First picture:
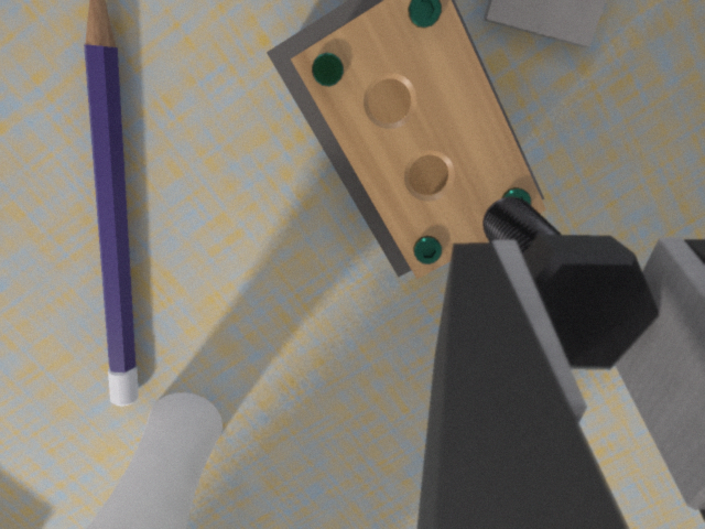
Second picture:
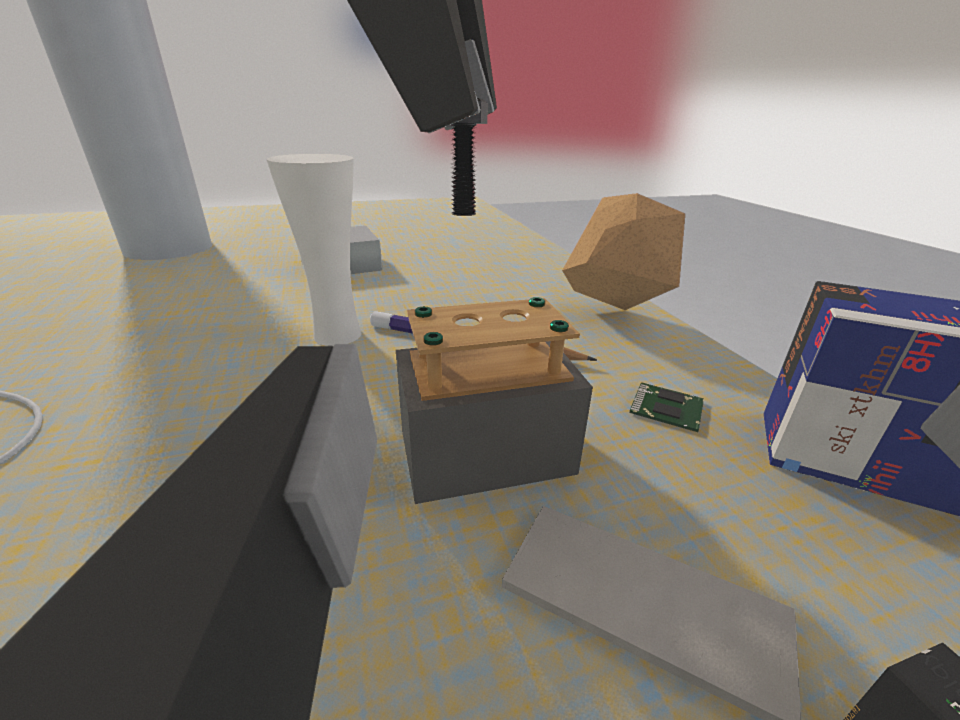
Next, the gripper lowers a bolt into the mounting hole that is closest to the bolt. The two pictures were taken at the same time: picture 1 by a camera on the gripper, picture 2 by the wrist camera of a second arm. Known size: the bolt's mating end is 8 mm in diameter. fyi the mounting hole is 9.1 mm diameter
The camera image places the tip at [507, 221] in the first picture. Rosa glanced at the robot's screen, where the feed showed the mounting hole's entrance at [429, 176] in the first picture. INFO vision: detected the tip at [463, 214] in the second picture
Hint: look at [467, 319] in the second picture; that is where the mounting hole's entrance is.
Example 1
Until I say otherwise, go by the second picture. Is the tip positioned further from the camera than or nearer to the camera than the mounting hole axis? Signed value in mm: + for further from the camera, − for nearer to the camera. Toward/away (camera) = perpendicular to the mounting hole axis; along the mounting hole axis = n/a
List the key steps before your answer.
The second picture: tip at [463, 214], mounting hole at [467, 319]
The first picture: tip at [507, 221], mounting hole at [429, 176]
Let g be the gap along the axis, d the offset away from the second picture's camera, and s the offset to the right in the second picture
s ≈ -1.2 mm
In the second picture it looks 32.7 mm out along the axis: 0.91 g + 0.42 d = 32.7
In the first picture it looks 4.1 mm across the axis (right is positive): -0.89 d + 0.45 s = 4.1
Solving: g = 38.3 mm, d = -5.2 mm
Answer: -5.2

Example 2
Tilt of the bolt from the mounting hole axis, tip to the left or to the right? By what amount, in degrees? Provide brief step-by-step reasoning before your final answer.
Tip at [463, 214]
20 mm back along its center line: [463, 143]
If it were straight, that would be at [463, 144]
The difference has a component of 0.3 px to the left
At about 3.42 px/mm, that's 0.3 / 3.42 = 0.1 mm
Its rear end leans asin(0.1 / 20) = 0° that way
Answer: 0 deg

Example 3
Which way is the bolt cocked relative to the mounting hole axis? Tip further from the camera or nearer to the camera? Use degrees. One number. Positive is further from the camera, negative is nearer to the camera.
-4

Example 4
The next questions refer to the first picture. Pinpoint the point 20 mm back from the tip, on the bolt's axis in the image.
[549, 271]

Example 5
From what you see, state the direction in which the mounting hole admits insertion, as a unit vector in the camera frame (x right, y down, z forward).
[-0.03, -0.34, 0.94]

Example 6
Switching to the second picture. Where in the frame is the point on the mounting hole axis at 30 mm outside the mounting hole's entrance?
[467, 237]

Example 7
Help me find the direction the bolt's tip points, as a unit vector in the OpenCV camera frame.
[-0.01, 0.90, 0.43]

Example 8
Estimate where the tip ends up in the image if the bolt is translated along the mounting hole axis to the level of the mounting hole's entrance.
[463, 325]

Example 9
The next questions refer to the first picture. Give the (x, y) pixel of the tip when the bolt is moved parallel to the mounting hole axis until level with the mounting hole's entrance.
[453, 174]

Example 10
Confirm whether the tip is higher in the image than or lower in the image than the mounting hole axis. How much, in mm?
0.3 mm higher
